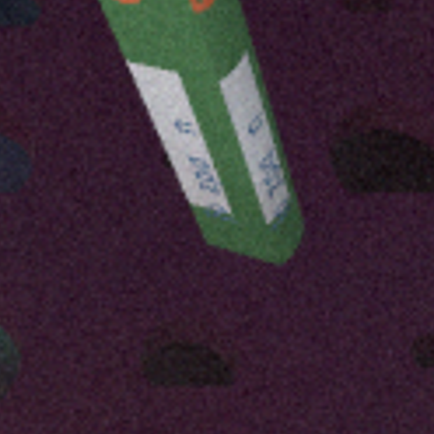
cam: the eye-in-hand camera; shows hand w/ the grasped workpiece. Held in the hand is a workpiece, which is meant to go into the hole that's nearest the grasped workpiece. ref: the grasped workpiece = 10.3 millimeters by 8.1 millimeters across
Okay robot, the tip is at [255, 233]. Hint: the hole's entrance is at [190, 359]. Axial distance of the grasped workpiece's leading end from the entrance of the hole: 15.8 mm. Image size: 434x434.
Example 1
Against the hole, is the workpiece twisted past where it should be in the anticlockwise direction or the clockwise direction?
clockwise
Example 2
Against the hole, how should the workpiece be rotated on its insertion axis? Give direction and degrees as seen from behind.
Anticlockwise 27°
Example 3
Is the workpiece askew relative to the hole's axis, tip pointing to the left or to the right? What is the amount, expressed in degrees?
16° right
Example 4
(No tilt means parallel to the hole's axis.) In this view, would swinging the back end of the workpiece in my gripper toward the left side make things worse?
Yes
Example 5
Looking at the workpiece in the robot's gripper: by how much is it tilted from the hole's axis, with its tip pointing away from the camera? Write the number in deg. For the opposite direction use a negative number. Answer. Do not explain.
7
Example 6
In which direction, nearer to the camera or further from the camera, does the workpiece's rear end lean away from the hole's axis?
Nearer
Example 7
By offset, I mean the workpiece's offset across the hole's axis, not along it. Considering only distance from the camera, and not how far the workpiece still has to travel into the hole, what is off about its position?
It is too far from the camera
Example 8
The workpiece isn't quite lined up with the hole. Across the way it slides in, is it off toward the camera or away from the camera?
away
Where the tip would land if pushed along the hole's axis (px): [237, 306]
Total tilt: 17°
